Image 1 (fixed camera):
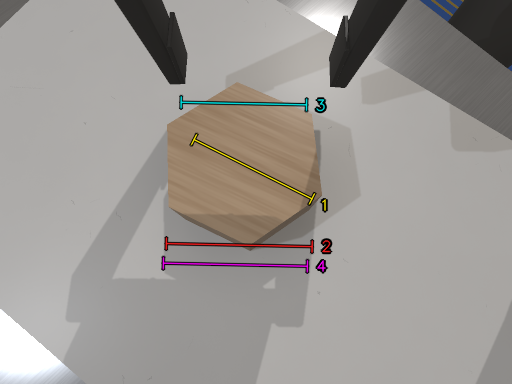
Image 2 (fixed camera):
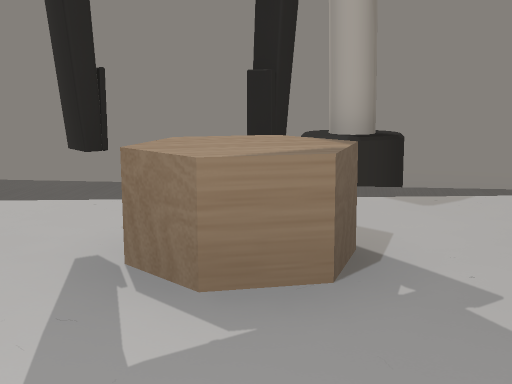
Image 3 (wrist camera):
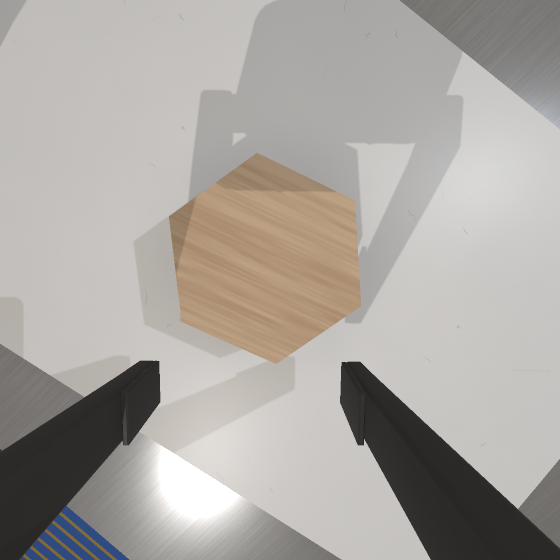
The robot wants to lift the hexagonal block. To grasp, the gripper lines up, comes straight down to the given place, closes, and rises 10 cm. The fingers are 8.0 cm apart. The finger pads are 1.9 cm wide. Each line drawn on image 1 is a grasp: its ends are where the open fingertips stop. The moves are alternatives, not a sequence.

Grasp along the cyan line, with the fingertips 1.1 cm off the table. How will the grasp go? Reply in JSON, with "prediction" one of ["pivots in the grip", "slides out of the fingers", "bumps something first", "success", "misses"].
{"prediction": "slides out of the fingers"}

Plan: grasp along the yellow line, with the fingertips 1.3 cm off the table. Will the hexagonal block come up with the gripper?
No

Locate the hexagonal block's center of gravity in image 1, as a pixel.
(244, 171)
